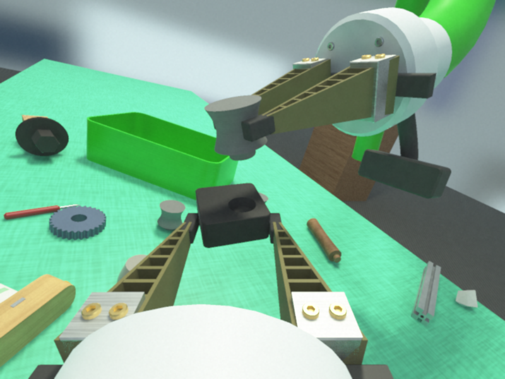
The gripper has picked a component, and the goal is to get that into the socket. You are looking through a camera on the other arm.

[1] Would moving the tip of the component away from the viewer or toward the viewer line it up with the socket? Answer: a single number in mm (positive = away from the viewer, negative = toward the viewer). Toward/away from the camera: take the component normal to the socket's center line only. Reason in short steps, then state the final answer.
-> Tip at (242, 155), socket at (242, 204)
Gap along the axis ≈ 28.9 mm
Pushed straight in, it lands at (242, 201)
Its miss has a component of 2.9 px away from the viewer
Scale that way ≈ 0.92 px/mm
Offset = 2.9 / 0.92 = 3.2 mm
Final answer: -3.2
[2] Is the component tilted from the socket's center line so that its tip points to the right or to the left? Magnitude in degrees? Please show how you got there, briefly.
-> Tip at (242, 155)
20 mm back along its center line: (235, 118)
If it were straight, that would be at (243, 117)
The difference has a component of 7.5 px to the left
At about 2.02 px/mm, that's 7.5 / 2.02 = 3.7 mm
Its rear end leans asin(3.7 / 20) = 11° that way, so its tip points to the right
Final answer: 11° right
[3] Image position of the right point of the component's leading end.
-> (255, 153)
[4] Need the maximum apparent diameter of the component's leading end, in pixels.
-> 26
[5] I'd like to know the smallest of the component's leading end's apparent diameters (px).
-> 10
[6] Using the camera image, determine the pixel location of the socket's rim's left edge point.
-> (227, 204)
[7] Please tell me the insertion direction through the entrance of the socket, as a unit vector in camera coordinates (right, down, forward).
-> [-0.03, 0.87, 0.49]
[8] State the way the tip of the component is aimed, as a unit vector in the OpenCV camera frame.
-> [0.16, 0.85, 0.50]
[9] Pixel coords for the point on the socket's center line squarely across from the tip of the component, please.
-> (242, 157)
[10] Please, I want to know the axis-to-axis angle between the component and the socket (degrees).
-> 11
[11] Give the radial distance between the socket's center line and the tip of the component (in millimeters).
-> 3.2
